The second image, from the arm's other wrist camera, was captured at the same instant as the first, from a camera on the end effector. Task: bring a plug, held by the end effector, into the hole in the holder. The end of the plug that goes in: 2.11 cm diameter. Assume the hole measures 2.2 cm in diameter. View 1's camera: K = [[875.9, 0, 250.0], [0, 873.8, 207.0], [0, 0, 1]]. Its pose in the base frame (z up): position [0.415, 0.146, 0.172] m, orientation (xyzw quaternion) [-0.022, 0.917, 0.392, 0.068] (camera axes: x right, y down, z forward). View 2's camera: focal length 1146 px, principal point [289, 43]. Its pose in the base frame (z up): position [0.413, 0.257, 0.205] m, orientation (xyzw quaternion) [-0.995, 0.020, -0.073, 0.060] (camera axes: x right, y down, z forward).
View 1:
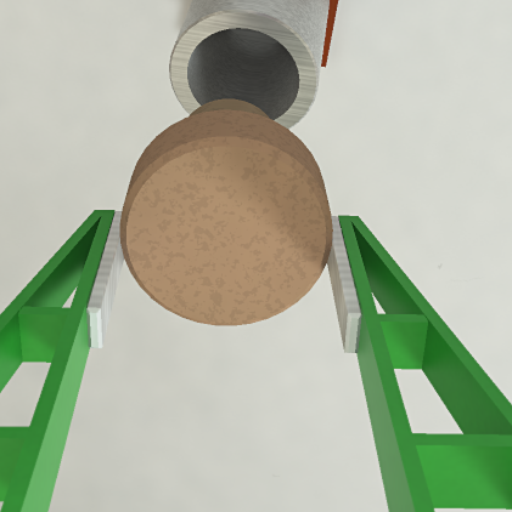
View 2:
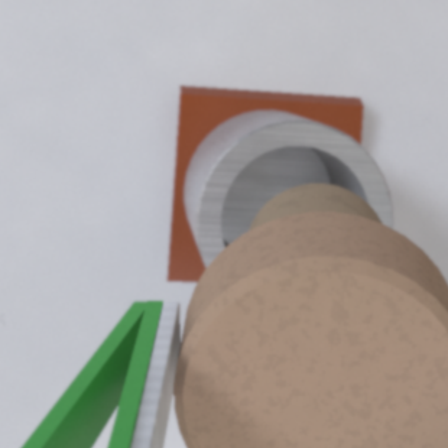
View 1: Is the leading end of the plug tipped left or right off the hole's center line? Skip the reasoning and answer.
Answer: left
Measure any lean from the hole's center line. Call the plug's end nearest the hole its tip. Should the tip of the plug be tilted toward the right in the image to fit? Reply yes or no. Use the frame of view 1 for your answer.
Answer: yes
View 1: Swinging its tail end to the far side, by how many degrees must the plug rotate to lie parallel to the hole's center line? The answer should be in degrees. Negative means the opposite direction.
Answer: 16.5
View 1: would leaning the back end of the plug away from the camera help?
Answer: yes
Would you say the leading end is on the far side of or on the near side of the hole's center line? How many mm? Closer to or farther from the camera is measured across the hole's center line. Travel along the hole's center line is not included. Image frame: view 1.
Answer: near side, 1 mm
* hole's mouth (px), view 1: [242, 79]
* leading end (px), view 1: [228, 147]
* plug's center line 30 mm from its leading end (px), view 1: [226, 224]
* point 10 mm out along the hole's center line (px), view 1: [235, 107]
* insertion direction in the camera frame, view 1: [0.13, -0.64, 0.76]
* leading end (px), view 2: [316, 250]
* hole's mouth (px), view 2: [296, 221]
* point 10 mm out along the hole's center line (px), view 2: [306, 231]
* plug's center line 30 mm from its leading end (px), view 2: [323, 376]
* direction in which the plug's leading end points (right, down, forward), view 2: [0.00, -0.25, 0.97]
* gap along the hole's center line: 23 mm
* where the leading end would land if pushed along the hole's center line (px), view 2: [291, 224]
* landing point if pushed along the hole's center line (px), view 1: [246, 77]
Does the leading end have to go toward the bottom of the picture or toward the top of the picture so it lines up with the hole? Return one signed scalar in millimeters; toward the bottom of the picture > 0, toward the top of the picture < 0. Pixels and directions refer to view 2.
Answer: 0
